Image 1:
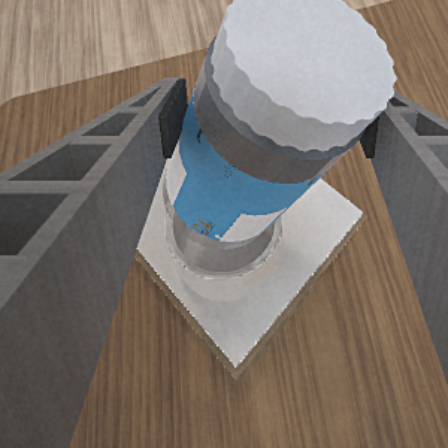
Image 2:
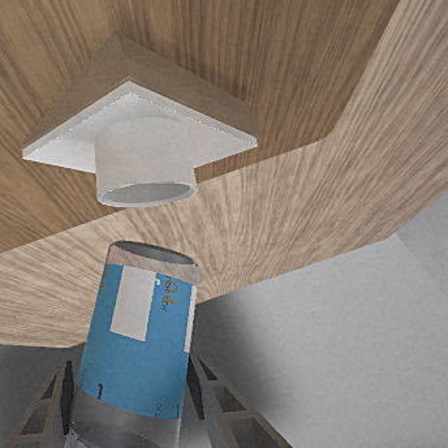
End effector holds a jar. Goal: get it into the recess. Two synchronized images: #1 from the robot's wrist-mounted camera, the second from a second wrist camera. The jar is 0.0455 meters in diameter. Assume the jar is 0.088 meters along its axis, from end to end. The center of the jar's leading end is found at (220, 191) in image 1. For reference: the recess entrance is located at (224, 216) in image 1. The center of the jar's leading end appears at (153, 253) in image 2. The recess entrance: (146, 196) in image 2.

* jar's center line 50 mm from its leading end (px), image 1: (261, 127)
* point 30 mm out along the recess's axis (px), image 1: (220, 185)
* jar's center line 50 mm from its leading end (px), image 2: (133, 367)
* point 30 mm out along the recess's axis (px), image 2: (153, 254)
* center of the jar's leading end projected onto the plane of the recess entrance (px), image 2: (147, 195)
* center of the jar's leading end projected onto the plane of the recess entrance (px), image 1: (223, 221)

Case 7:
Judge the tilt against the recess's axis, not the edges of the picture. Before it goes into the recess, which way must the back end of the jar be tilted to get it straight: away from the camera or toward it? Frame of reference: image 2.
The back end must be tilted 5° away from the camera.

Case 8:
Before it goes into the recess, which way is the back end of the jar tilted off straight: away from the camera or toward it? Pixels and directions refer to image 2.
The back end is tilted 5° toward the camera.

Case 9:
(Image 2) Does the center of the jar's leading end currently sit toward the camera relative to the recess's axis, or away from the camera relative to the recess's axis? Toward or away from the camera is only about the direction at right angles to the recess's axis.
toward

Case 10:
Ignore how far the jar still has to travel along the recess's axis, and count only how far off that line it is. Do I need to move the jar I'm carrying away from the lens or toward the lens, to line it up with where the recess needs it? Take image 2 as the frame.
I need to move it away from the lens.

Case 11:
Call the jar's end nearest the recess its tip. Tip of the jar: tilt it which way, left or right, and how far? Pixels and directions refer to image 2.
17° to the left

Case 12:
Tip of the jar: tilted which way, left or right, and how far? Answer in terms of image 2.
17° to the right
